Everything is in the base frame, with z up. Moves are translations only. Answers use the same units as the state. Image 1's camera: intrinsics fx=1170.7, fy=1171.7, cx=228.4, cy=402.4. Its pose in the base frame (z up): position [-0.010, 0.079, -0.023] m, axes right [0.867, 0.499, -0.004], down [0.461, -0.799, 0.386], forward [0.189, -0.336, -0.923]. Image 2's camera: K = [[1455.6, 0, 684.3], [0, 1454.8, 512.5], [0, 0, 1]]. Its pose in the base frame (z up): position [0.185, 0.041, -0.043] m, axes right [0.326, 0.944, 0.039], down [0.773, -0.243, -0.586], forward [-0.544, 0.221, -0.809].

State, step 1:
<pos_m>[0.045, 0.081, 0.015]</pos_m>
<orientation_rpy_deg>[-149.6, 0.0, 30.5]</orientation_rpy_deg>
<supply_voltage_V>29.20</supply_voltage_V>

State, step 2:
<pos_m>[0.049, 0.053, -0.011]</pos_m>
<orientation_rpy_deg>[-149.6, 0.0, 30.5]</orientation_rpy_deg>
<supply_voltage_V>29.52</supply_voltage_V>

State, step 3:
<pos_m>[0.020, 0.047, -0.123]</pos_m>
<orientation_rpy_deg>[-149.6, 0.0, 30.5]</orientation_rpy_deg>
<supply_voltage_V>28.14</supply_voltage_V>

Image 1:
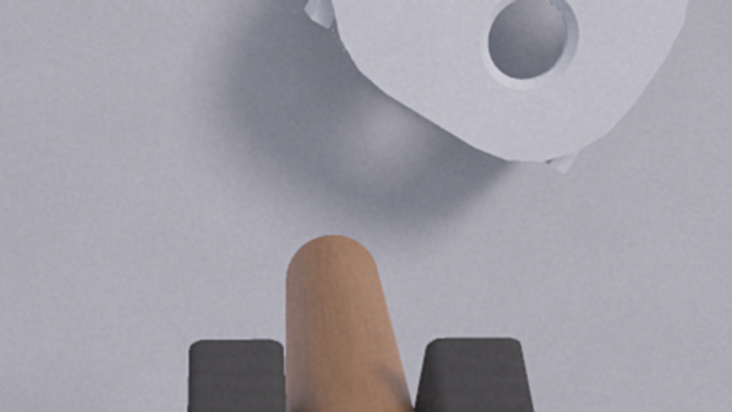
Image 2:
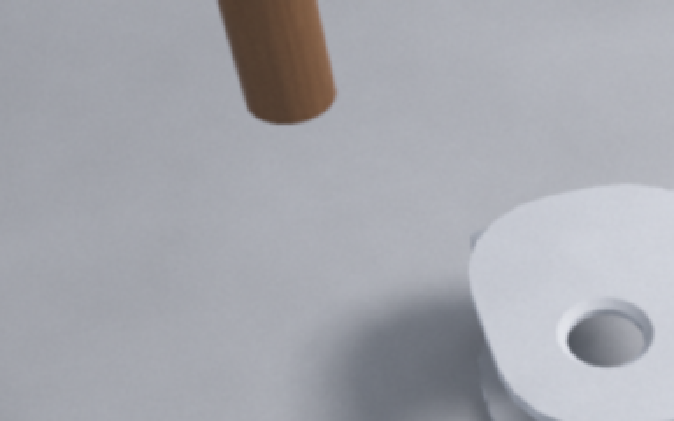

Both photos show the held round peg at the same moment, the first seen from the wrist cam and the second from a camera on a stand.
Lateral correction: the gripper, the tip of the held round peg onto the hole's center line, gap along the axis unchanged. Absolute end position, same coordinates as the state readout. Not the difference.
[0.035, 0.085, -0.123]

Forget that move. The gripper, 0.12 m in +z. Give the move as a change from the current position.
[0.000, 0.000, 0.120]
